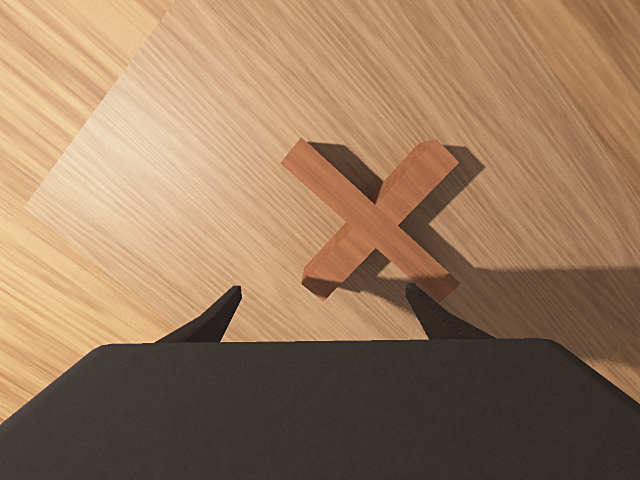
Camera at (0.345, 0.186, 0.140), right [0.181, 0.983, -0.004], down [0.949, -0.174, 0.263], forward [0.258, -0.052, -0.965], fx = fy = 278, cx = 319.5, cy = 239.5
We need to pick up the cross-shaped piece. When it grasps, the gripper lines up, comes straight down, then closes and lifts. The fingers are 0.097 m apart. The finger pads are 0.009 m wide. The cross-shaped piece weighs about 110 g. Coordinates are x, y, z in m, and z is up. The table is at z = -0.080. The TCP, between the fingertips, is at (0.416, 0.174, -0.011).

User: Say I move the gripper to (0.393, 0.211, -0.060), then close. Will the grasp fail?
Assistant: No
